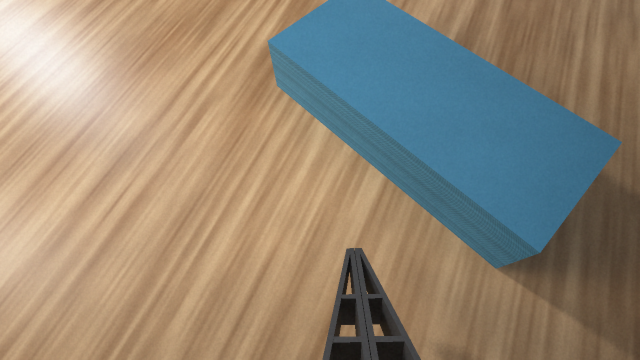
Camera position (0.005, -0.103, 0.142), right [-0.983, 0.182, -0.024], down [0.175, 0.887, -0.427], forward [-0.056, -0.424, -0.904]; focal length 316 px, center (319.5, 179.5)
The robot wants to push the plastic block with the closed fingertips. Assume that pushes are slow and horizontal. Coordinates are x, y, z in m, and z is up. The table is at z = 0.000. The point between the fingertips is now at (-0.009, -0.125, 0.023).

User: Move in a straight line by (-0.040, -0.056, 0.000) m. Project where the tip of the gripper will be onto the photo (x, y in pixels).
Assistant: (411, 118)

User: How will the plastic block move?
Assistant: It slides along with almost no turn.

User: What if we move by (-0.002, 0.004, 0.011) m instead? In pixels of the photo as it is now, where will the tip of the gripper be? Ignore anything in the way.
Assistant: (365, 259)
